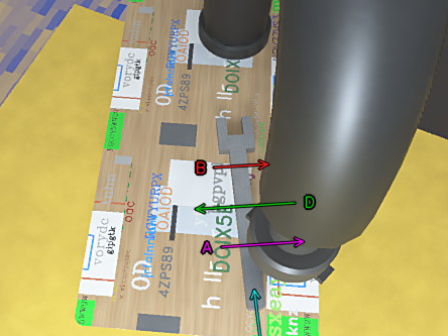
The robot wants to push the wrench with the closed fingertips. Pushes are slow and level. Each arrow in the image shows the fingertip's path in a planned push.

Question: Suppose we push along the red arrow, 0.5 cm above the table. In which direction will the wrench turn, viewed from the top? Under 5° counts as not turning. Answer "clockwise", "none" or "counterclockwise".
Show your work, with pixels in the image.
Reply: The push goes from (213, 167) to (267, 164).
In the image, it goes mostly right.
The center of mass is at (242, 198).
The push's line passes above the center of mass.
Pushing right, above the center of mass, turns it clockwise.
Answer: clockwise
